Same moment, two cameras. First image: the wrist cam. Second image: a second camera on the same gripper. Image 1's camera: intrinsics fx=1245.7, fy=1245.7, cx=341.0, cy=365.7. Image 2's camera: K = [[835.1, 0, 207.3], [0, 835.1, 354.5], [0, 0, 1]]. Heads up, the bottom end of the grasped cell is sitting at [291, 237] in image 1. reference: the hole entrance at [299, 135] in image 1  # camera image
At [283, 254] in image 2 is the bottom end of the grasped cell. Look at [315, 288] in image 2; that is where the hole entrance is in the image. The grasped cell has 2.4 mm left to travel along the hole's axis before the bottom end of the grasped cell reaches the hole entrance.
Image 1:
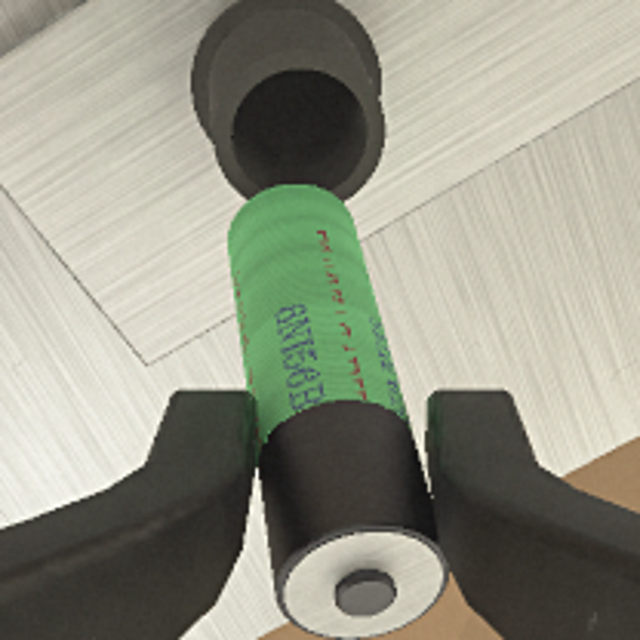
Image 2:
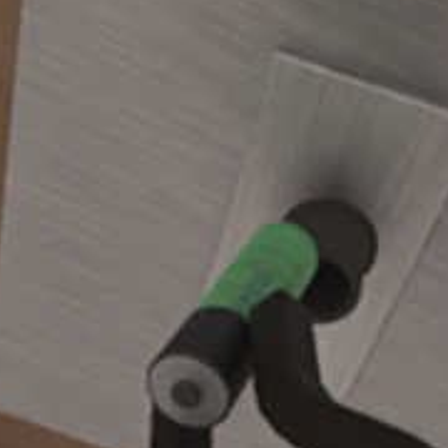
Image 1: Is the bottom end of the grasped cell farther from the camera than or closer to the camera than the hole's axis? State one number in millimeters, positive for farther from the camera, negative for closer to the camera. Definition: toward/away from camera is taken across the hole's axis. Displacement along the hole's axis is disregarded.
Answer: 10
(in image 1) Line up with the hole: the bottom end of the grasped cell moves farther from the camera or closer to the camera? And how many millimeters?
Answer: closer, 10 mm
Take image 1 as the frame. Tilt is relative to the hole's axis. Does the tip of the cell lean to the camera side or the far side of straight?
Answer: It leans to the camera side, by 9°.
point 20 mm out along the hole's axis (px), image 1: [319, 210]
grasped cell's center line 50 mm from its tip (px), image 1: [364, 587]
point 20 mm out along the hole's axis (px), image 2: [301, 346]
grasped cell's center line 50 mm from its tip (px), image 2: [187, 392]
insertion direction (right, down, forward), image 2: [0.23, -0.61, 0.75]
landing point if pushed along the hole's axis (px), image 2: [285, 248]
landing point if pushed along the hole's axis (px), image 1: [289, 228]
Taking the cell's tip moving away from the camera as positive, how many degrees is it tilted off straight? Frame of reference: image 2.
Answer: 4°
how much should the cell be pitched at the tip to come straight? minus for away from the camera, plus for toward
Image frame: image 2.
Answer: +4°
